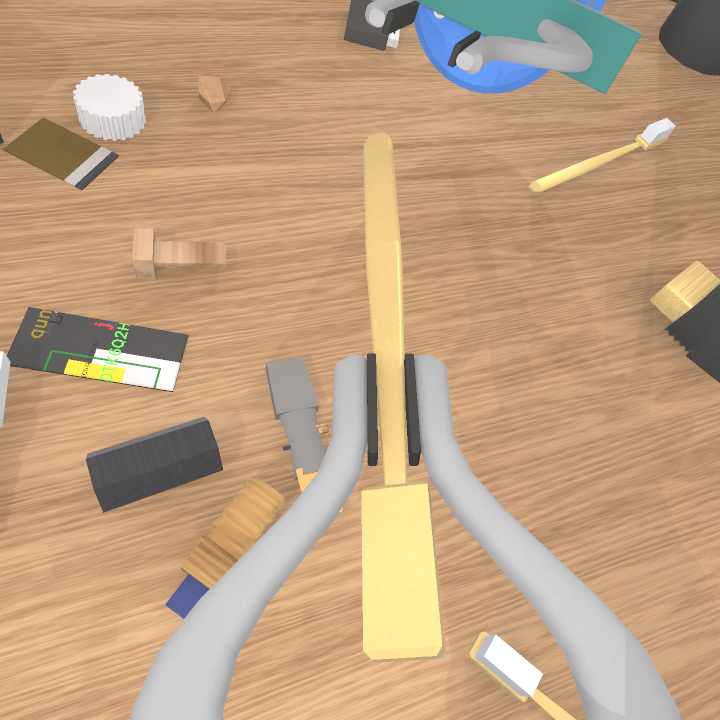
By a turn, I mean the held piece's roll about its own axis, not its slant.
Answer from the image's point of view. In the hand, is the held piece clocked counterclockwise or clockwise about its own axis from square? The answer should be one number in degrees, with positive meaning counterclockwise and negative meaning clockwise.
13.1

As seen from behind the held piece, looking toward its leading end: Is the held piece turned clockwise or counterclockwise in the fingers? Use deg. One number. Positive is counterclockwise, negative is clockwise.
13.1

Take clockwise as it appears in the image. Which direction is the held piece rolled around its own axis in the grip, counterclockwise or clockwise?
Counterclockwise

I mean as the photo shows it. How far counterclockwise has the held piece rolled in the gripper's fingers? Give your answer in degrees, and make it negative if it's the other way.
13.1
